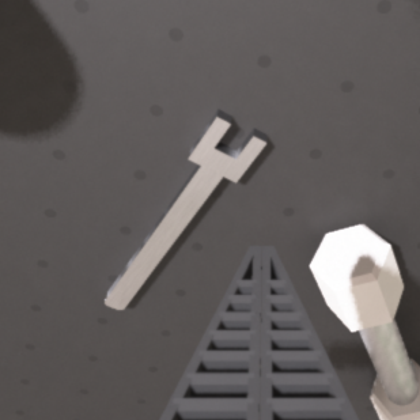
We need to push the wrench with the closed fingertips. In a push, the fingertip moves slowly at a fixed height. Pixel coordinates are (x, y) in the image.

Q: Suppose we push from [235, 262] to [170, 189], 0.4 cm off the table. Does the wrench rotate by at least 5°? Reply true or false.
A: true
